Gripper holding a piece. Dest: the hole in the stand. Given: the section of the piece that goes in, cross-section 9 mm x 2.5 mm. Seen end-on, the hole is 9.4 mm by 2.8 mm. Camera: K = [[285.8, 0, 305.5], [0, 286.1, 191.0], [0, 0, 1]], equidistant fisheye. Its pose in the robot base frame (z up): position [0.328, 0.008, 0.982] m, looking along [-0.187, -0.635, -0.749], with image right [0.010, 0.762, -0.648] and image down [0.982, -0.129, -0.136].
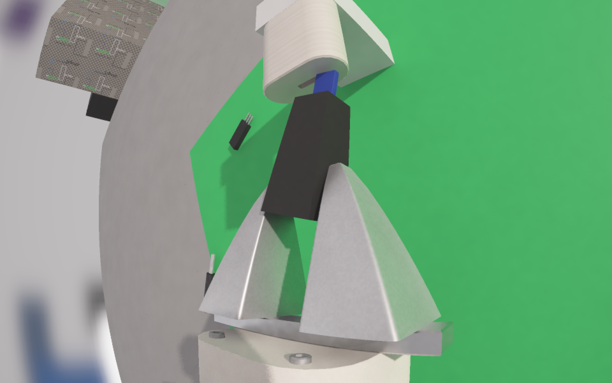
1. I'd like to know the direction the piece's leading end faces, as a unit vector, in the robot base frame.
[-0.98, 0.20, -0.04]

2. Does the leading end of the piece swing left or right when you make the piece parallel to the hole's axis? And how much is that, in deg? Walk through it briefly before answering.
Leading end at [327, 73]
50 mm back along its center line: [304, 208]
If it were straight, that would be at [342, 207]
The difference has a component of 38.1 px left
At about 3.13 px/mm, that's 38.1 / 3.13 = 12.2 mm
Its tail end leans asin(12.2 / 50) = 14° that way, so its leading end points right
So: 14 degrees left

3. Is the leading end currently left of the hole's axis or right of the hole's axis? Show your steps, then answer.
Leading end at [327, 73], hole at [308, 82]
Gap along the axis ≈ 1.3 mm
Pushed straight in, it lands at [327, 70]
Its miss has a component of 20.0 px right
Scale that way ≈ 2.62 px/mm
Offset = 20.0 / 2.62 = 7.6 mm
So: right

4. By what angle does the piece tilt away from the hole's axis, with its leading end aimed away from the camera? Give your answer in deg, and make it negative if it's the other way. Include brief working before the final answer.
If it were straight, the piece would be seen about 53° from end-on
It's seen about 61° from end-on
Its tail end leans 61 - 53 = 8° farther from the camera, so its leading end points closer to the camera
So: -8

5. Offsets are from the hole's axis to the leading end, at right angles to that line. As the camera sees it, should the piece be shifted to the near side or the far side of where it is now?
the far side
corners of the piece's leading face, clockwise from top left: [316, 74], [335, 69], [338, 72], [320, 76]
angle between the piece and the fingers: 16 degrees
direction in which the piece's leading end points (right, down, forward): [0.17, -0.98, 0.08]
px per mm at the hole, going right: 2.5
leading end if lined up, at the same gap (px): [308, 85]
